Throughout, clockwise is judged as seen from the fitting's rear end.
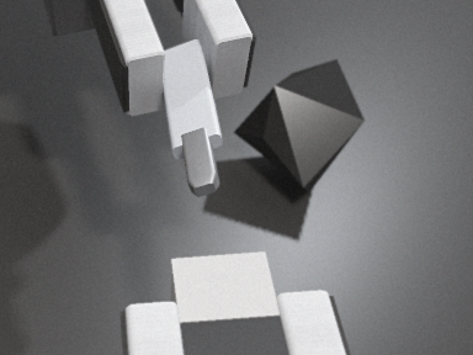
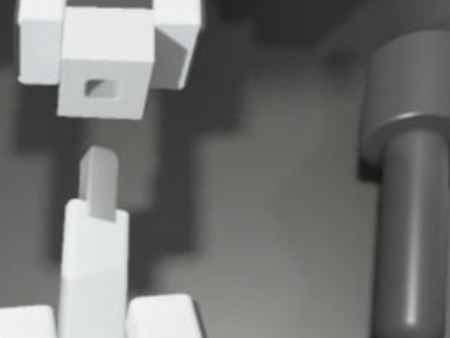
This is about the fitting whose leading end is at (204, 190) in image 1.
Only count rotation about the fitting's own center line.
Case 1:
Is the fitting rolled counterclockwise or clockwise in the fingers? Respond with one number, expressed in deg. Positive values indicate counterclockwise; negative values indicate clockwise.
-17.4

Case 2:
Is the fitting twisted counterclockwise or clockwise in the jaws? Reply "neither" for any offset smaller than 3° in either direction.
clockwise

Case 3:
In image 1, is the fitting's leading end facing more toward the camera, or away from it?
toward
